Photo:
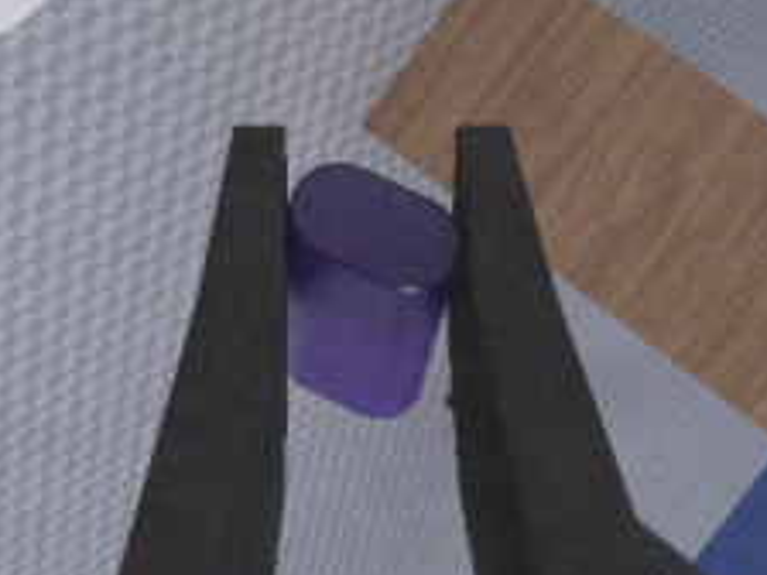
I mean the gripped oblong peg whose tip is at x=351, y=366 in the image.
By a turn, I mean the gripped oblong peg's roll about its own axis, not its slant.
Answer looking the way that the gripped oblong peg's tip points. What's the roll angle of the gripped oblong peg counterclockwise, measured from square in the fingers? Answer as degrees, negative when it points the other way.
-26
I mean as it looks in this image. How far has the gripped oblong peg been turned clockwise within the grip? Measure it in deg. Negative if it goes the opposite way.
26
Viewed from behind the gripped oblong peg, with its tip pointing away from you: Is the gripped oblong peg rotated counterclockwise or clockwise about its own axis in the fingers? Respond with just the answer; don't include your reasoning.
clockwise
